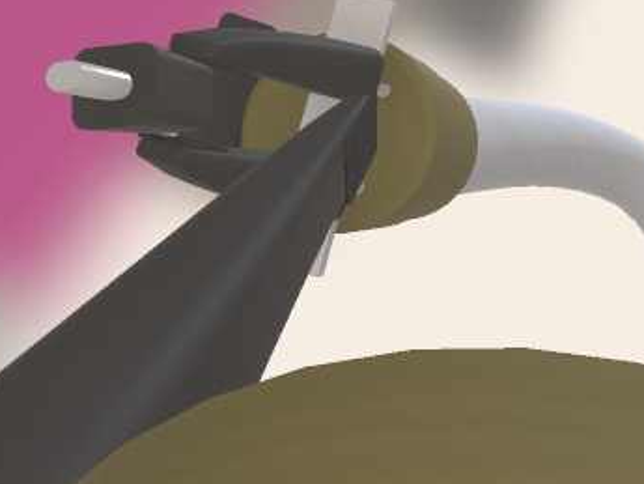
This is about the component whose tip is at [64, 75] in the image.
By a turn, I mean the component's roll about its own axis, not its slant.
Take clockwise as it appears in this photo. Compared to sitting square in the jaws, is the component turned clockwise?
no
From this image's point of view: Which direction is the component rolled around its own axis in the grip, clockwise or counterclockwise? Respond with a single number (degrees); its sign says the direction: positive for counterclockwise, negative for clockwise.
19
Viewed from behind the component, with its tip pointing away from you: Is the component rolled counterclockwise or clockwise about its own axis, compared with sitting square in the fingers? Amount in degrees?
clockwise, 19 degrees
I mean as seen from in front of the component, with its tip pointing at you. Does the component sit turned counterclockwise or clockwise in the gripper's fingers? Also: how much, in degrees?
counterclockwise, 19 degrees
